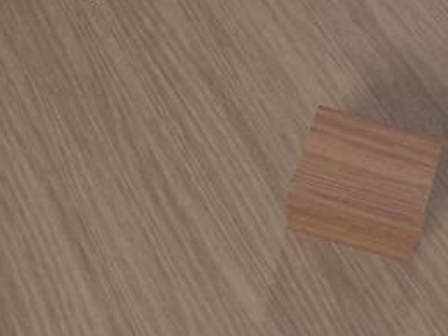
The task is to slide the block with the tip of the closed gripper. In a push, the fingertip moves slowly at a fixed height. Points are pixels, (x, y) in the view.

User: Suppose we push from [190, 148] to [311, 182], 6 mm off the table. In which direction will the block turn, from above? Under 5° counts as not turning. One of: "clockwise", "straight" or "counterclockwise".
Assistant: straight
